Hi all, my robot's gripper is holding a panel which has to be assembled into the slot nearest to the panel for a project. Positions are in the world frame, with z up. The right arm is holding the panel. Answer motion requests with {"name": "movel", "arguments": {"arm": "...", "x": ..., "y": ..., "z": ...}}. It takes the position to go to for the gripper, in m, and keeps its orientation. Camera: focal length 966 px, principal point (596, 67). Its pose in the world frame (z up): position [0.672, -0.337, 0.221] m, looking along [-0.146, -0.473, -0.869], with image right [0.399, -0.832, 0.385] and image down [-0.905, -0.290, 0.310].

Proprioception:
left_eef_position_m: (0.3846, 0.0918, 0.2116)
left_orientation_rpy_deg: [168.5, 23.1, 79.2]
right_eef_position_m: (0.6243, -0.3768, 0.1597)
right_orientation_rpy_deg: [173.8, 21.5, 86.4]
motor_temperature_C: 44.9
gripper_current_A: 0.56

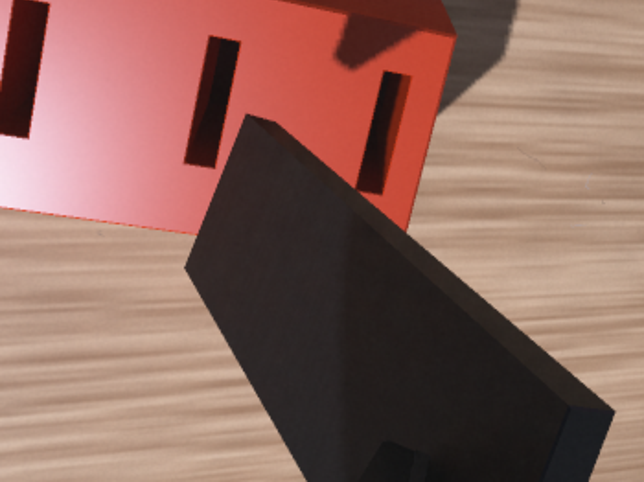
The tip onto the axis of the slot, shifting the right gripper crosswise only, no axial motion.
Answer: {"name": "movel", "arguments": {"arm": "right", "x": 0.6231, "y": -0.3702, "z": 0.1587}}
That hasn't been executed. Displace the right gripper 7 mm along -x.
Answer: {"name": "movel", "arguments": {"arm": "right", "x": 0.6173, "y": -0.3768, "z": 0.1597}}
